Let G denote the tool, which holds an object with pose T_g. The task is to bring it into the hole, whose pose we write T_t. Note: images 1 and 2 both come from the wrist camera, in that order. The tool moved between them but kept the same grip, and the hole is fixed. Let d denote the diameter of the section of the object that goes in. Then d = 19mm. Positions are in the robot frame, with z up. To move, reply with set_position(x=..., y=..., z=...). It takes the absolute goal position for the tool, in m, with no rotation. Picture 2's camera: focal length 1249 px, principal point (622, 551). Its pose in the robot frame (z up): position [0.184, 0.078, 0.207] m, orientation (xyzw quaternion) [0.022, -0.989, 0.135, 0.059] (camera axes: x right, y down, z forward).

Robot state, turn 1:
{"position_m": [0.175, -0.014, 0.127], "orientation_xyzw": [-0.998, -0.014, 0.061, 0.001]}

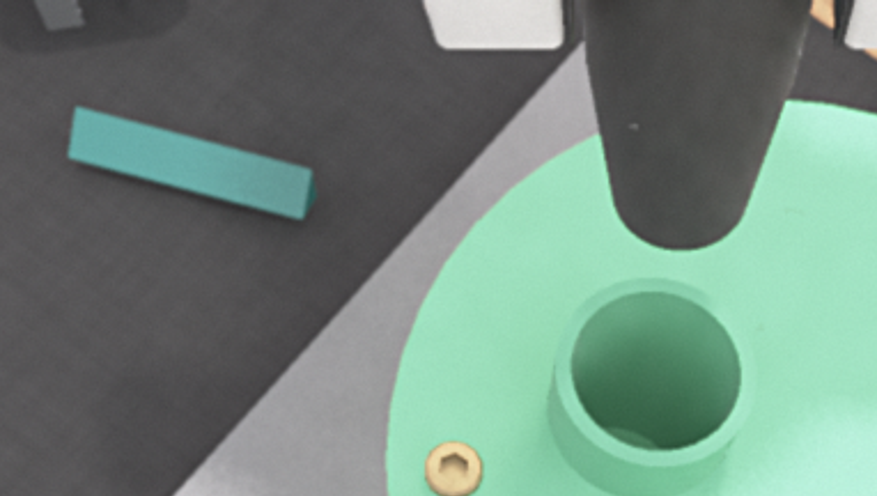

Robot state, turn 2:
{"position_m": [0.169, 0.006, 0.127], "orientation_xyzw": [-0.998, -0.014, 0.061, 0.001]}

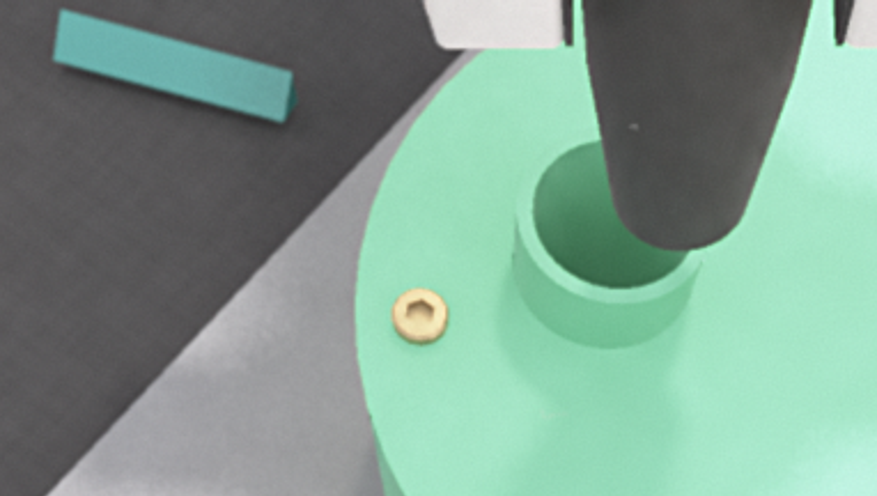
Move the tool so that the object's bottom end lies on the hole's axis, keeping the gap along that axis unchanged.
set_position(x=0.175, y=0.002, z=0.127)

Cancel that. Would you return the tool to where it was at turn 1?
set_position(x=0.175, y=-0.014, z=0.127)

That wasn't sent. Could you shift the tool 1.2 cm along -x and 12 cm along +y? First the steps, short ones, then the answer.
Now at [0.169, 0.006, 0.127]
Move by [-0.012, 0.120, 0.000]
x: 0.169 - 0.012 = 0.157
y: 0.006 + 0.120 = 0.126
z: 0.127 + 0.000 = 0.127
=> set_position(x=0.157, y=0.126, z=0.127)
